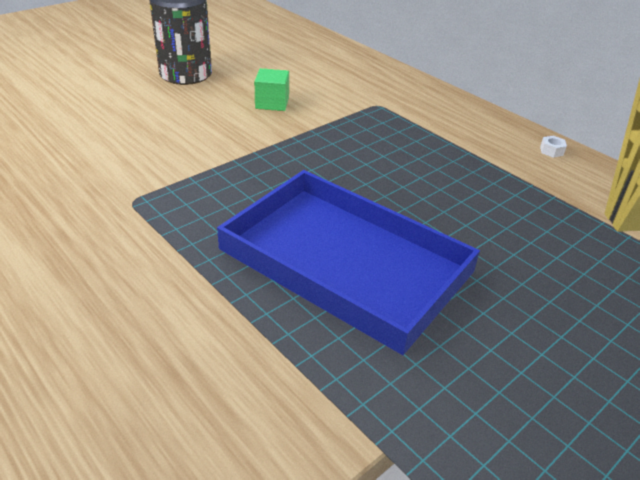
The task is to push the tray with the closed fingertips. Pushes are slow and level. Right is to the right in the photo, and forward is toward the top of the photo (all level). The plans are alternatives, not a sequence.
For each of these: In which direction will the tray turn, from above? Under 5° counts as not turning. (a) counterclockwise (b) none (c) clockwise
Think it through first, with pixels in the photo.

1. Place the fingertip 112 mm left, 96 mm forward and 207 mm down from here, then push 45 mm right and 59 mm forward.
Center of mass: (345, 254)
Path: (328, 355) to (381, 301)
Looking along the push, its line passes 61 mm right of the center of mass.
Pushing on the right turns it counterclockwise.
Answer: a

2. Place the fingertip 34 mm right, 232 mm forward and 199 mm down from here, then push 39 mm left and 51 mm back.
Center of mass: (345, 254)
Path: (484, 239) to (453, 275)
Looking along the push, its line passes 96 mm left of the center of mass.
Pushing on the left turns it clockwise.
Answer: c

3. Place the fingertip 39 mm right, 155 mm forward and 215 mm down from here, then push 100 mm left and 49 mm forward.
Center of mass: (345, 254)
Path: (505, 312) to (383, 269)
The line of the push goes through the center of mass.
That leaves almost no lever to turn it.
Answer: b

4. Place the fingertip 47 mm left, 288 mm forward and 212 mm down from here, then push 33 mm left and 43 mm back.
Center of mass: (345, 254)
Path: (390, 212) to (360, 238)
Looking along the push, its line passes 2 mm right of the center of mass.
That leaves almost no lever to turn it.
Answer: b

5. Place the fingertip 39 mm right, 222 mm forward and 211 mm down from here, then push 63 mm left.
Center of mass: (345, 254)
Path: (489, 256) to (422, 254)
Looking along the push, its line passes 2 mm right of the center of mass.
The fingertip meets that side 53° from head-on, so it slides along it, and the force ends up left of the center of mass.
That turns it clockwise.
Answer: c
